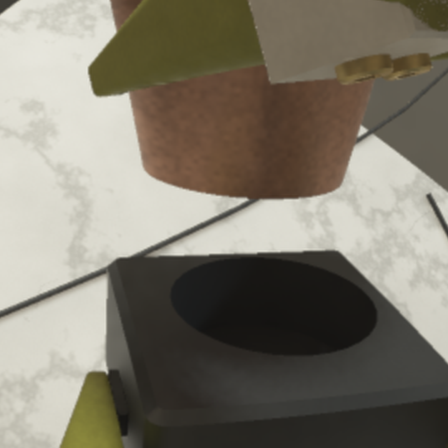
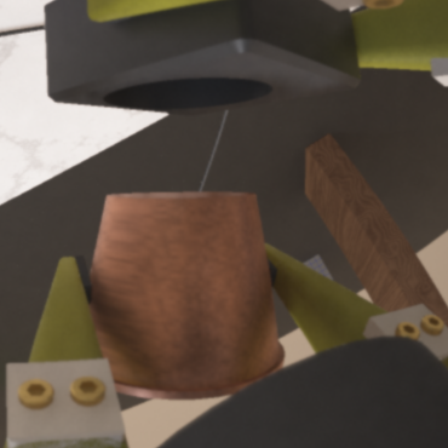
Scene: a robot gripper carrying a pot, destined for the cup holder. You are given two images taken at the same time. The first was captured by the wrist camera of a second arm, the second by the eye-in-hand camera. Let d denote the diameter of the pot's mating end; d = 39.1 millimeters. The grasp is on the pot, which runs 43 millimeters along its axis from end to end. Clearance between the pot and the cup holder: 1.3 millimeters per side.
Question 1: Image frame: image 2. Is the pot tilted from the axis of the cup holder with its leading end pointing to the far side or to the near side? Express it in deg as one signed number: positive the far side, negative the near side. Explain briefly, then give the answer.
Leading end at (181, 194)
30 mm back along its center line: (178, 307)
If it were straight, that would be at (181, 307)
The difference has a component of 0.4 px to the far side
At about 0.92 px/mm, that's 0.4 / 0.92 = 0.4 mm
Its tail end leans asin(0.4 / 30) = 1° that way, so its leading end points to the near side
So: -1

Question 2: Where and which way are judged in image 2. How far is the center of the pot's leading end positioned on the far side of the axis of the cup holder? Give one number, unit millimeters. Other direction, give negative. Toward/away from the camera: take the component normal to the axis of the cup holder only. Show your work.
Image 2: leading end at (181, 194), cup holder at (188, 96)
Image 1: leading end at (242, 169), cup holder at (274, 299)
Let g be the gap along the axis, d the offset away from image 2's camera, and s the offset to the right in image 2
s ≈ -3.0 mm
In image 2 it looks 25.3 mm out along the axis: 0.99 g + 0.17 d = 25.3
In image 1 it looks -9.1 mm across the axis (right is positive): -0.95 d - 0.3 s = -9.1
Solving: g = 23.7 mm, d = 10.5 mm
So: 10.5

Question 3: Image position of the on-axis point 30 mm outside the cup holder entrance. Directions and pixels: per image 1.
(291, 150)

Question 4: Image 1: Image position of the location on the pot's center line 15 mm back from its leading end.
(247, 92)

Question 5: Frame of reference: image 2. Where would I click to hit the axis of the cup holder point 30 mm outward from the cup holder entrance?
(193, 221)

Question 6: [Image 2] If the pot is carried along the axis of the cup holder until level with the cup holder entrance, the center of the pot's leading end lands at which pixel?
(176, 103)

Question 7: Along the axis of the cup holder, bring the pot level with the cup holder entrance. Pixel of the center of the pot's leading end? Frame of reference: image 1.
(232, 281)
